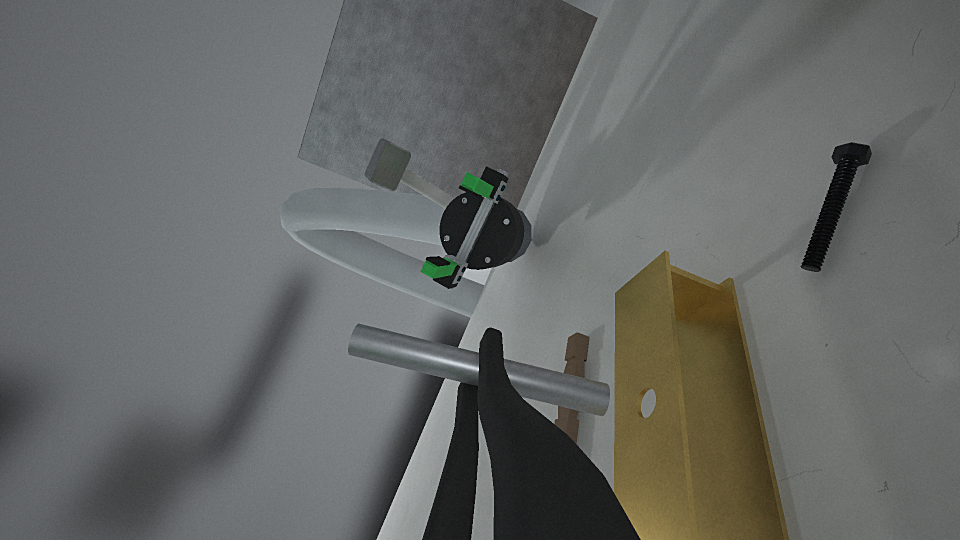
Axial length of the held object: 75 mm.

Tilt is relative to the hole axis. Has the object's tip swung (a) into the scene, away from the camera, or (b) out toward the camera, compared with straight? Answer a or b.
b
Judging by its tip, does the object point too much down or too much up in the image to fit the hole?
up
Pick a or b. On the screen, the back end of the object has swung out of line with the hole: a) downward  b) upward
a
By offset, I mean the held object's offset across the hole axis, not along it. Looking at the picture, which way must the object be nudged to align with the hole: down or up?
Up
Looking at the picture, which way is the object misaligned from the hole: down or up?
Down
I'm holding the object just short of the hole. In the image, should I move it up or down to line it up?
up
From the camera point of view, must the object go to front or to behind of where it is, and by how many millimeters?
To behind, 6.0 mm
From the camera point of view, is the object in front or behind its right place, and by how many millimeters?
In front, 6.0 mm
